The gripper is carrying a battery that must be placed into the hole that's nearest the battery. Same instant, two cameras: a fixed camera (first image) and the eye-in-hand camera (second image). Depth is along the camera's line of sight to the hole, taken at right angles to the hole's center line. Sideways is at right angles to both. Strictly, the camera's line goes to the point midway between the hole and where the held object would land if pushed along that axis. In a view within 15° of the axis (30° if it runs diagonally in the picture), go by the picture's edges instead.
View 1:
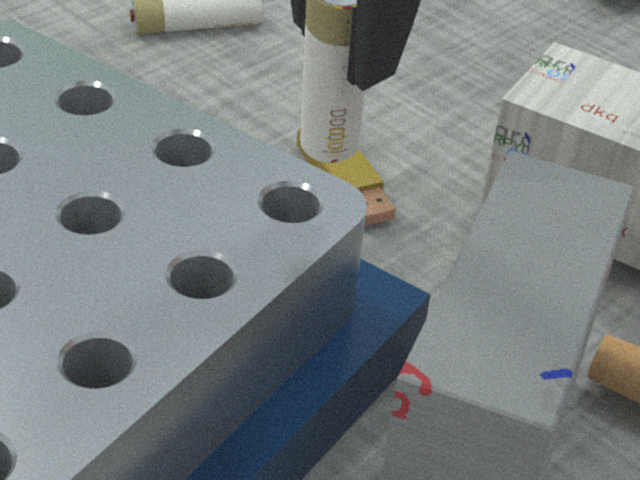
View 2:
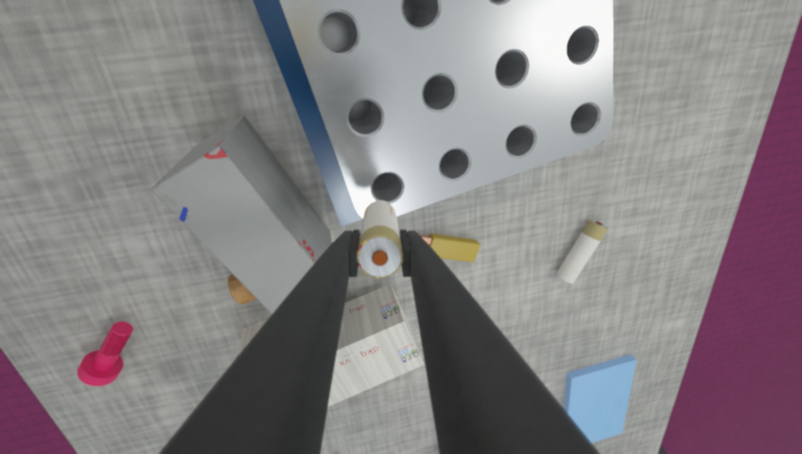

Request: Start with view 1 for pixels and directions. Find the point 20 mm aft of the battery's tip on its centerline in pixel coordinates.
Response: (334, 83)

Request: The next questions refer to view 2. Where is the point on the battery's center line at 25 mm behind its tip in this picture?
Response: (379, 233)

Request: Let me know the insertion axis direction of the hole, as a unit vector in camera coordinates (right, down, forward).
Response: [-0.21, -0.41, 0.89]

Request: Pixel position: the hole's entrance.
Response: (387, 188)

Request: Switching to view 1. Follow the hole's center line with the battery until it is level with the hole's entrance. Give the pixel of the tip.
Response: (323, 211)

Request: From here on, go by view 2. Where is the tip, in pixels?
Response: (379, 216)

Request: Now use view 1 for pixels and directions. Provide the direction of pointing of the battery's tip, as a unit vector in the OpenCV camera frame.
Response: [-0.04, 0.58, 0.81]

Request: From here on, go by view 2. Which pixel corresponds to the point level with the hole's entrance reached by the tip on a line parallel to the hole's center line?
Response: (372, 197)

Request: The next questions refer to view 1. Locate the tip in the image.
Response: (329, 140)

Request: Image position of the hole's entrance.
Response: (291, 201)

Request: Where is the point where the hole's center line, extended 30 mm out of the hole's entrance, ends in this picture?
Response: (298, 103)

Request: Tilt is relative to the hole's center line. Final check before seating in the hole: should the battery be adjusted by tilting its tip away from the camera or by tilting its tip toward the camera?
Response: It should be adjusted by tilting its tip 14° toward the camera.

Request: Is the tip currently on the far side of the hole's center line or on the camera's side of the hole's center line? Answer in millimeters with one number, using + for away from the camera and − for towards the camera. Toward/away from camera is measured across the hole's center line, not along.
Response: -3.0

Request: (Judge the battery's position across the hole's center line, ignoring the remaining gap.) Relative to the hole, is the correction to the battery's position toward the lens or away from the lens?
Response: Away from the lens

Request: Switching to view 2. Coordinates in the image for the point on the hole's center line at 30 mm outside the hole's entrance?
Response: (401, 213)

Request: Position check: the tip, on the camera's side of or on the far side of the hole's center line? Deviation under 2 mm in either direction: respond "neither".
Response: neither
